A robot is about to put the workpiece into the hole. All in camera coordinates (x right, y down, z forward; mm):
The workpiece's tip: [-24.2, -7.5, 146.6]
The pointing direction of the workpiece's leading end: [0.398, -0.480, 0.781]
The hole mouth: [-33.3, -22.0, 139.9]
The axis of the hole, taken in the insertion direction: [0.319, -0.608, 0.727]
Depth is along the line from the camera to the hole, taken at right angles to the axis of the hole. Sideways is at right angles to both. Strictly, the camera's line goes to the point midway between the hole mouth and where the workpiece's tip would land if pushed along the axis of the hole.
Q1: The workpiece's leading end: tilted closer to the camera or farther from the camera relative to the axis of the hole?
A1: farther
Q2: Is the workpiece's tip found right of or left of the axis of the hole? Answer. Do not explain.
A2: right
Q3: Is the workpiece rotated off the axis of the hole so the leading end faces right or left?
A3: right
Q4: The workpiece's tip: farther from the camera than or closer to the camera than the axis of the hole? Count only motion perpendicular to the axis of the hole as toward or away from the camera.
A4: farther
